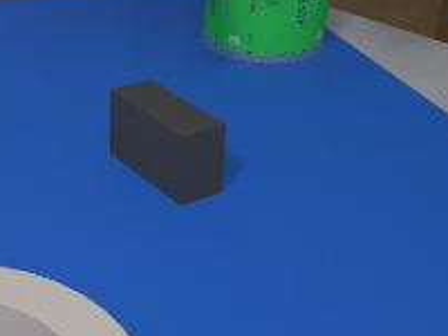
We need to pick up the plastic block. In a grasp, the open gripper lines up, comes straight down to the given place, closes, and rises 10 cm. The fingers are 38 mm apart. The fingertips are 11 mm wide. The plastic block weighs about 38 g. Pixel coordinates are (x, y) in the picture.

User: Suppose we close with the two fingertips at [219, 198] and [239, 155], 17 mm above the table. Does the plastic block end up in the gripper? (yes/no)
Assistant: no
